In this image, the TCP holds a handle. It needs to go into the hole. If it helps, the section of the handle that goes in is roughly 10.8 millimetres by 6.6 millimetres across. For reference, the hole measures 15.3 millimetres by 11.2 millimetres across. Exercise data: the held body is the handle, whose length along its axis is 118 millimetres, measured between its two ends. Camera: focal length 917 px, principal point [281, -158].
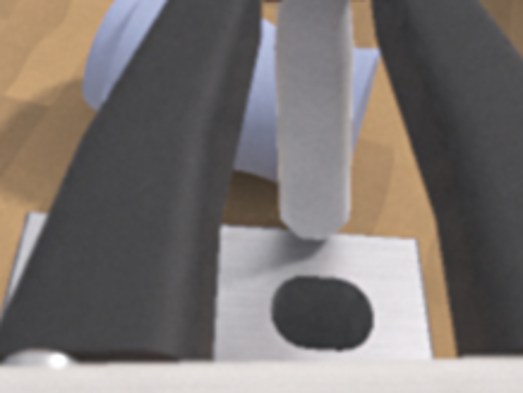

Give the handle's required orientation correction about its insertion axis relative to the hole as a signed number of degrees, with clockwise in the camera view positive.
-3°
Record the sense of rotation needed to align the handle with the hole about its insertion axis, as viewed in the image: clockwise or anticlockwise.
anticlockwise
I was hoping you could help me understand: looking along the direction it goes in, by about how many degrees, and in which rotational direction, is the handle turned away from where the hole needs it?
3° clockwise
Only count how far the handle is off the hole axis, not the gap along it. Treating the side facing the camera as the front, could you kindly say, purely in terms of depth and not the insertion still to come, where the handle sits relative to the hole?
Behind it
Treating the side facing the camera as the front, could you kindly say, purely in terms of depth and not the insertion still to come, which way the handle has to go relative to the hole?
Toward the front
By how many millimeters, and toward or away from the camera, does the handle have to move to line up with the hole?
12.7 mm toward the camera.
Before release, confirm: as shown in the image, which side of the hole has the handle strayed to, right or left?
Left
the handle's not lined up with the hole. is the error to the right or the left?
to the left
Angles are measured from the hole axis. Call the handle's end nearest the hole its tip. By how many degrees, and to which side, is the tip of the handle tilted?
8° to the right
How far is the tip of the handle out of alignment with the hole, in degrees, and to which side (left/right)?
8 degrees, right
